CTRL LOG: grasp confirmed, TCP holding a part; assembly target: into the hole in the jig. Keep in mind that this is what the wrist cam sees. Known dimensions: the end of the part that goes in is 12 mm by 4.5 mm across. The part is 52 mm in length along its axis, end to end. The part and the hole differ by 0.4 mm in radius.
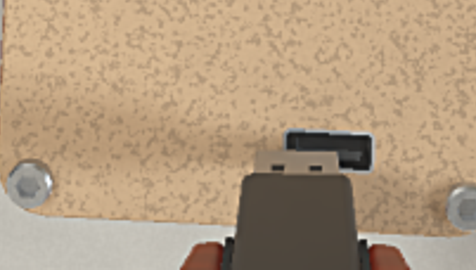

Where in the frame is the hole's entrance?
(328, 150)
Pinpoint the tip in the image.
(296, 165)
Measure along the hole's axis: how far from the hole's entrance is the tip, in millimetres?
3.4 mm
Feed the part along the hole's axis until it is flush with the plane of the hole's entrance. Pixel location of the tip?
(296, 155)
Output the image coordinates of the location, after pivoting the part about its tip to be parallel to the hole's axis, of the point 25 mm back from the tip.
(295, 259)
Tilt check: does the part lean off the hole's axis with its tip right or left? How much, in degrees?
0°
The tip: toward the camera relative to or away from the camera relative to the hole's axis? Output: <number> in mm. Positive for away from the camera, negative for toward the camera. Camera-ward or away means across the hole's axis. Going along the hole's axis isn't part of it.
0.6
